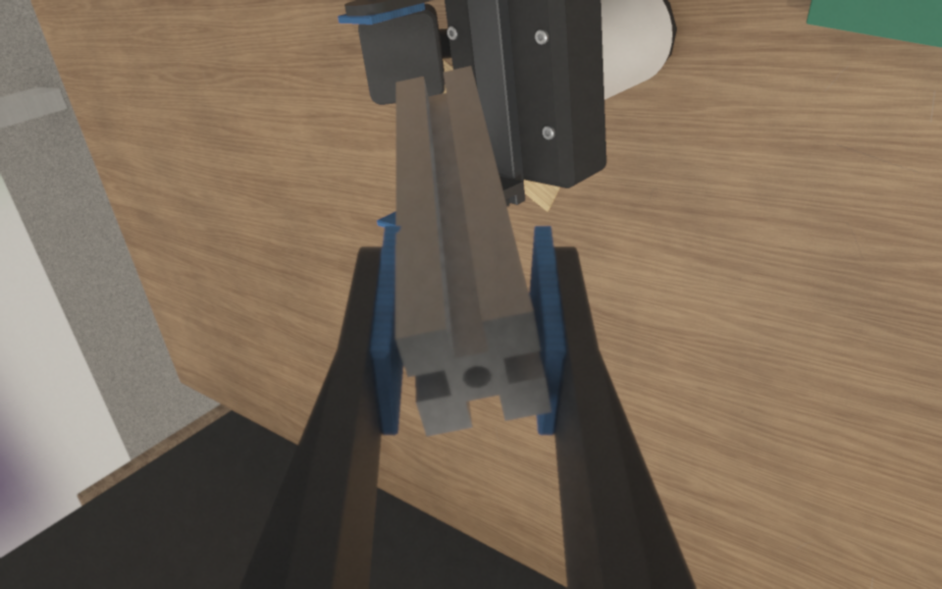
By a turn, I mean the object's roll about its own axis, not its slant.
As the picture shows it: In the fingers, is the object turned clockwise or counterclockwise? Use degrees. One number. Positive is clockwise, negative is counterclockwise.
-11
